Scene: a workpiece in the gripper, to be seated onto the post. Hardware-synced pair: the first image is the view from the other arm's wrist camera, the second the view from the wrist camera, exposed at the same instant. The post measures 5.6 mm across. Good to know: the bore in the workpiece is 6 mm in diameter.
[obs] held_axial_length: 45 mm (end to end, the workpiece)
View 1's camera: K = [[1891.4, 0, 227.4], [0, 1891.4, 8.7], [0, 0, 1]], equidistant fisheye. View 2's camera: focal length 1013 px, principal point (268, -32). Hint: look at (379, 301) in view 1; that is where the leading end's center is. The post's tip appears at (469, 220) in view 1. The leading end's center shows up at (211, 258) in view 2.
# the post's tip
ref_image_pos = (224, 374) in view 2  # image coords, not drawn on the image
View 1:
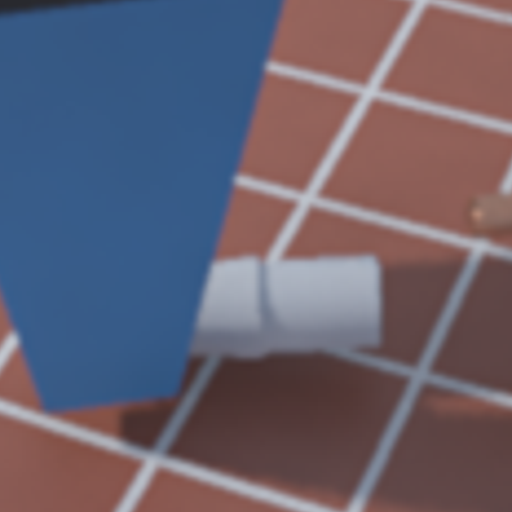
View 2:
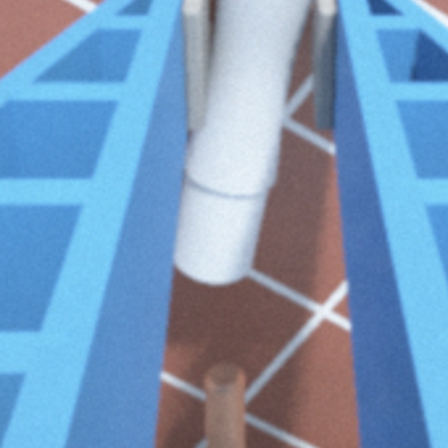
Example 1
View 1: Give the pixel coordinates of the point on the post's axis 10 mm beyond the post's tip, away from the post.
(392, 231)
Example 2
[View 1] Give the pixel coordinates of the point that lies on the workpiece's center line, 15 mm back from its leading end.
(261, 307)
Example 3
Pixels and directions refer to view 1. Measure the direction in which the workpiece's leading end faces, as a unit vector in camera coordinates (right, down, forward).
[1.00, -0.05, -0.04]
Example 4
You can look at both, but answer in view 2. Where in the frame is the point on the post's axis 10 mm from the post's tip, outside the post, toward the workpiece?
(223, 318)
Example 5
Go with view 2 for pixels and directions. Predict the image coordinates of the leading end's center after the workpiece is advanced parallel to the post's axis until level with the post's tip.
(213, 322)
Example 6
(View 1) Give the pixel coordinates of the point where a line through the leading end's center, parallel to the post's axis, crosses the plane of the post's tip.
(468, 286)
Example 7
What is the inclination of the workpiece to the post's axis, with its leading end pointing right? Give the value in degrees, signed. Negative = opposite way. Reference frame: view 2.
-11
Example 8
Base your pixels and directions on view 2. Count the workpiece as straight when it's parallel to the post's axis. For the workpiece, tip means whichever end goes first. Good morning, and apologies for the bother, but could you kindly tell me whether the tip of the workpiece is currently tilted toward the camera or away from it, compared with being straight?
Toward
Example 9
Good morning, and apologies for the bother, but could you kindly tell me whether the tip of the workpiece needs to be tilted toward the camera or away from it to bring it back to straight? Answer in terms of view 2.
Away
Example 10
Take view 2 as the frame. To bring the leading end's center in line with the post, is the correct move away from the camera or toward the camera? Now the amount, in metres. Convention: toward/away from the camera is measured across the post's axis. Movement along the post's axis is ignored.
0.0100 m toward
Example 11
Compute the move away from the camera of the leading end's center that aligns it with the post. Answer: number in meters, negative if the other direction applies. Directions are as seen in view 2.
-0.0100
